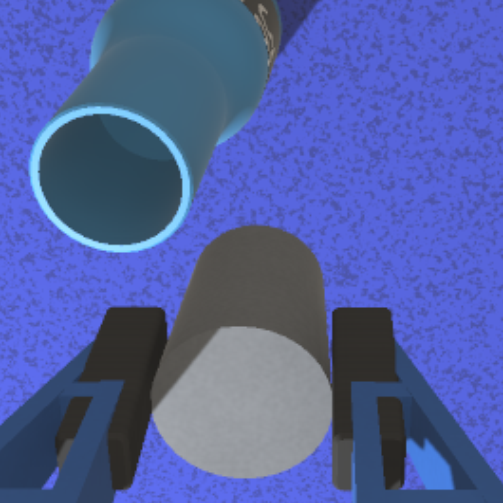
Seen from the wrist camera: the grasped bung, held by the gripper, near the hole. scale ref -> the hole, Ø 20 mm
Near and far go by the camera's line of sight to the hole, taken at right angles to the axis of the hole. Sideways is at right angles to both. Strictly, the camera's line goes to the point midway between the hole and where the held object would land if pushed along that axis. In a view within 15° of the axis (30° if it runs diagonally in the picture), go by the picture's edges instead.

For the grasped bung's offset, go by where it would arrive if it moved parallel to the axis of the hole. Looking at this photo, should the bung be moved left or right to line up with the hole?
It should be moved left.

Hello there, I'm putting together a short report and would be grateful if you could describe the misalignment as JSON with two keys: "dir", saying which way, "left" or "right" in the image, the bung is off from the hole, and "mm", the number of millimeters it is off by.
{"dir": "right", "mm": 24.2}

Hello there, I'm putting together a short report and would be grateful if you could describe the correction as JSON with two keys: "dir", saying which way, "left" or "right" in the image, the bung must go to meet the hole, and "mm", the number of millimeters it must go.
{"dir": "left", "mm": 24.2}

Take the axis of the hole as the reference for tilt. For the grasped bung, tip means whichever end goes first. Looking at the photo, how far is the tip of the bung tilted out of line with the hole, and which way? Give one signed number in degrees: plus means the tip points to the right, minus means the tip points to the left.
-2.2°

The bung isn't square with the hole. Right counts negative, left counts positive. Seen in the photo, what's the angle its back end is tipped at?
-2.2°

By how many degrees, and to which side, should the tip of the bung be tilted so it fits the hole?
2.2° to the right

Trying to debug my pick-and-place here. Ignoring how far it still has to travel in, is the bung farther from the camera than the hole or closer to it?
Farther

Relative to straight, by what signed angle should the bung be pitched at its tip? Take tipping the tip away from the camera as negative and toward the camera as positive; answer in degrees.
+4.5°
